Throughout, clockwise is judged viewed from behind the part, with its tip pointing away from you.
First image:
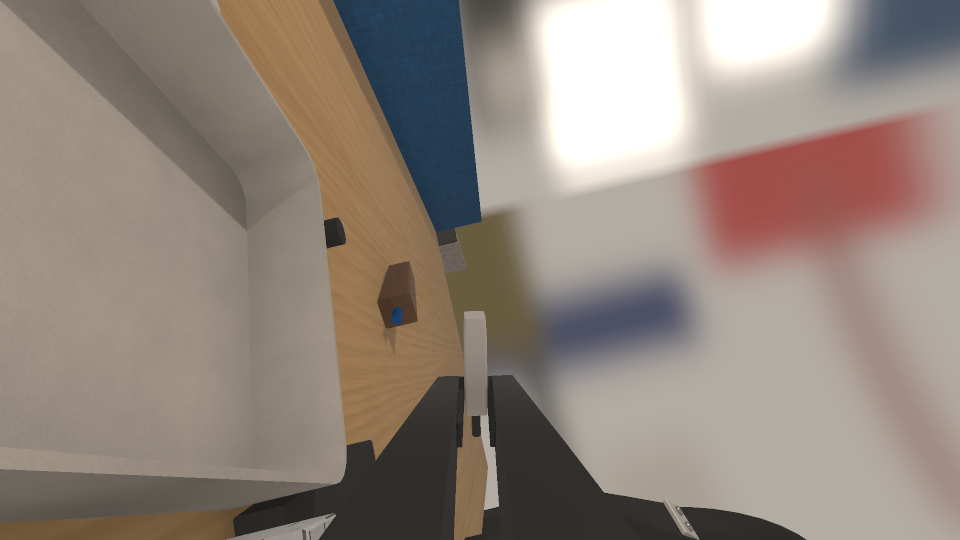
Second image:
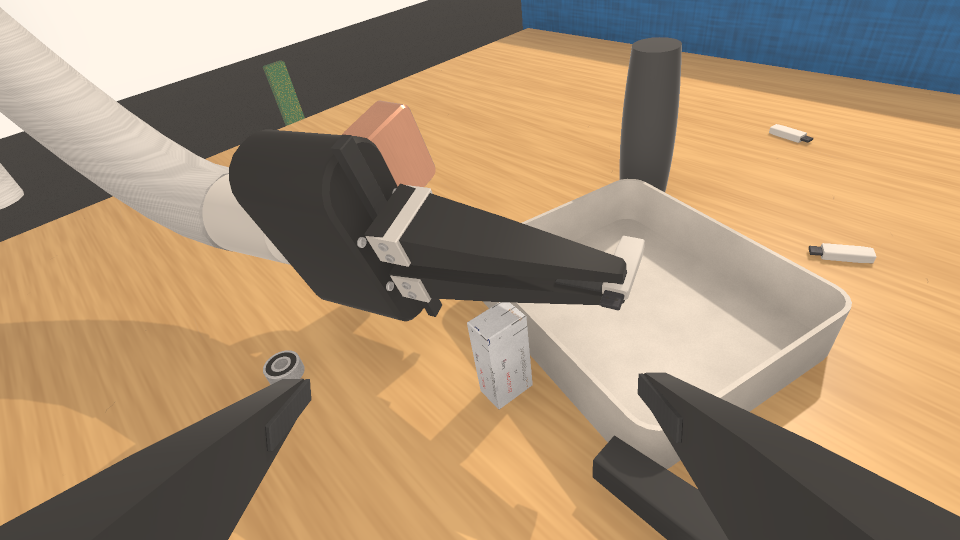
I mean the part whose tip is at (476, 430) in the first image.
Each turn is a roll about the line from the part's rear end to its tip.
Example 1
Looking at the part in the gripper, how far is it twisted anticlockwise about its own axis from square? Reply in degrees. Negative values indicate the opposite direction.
2
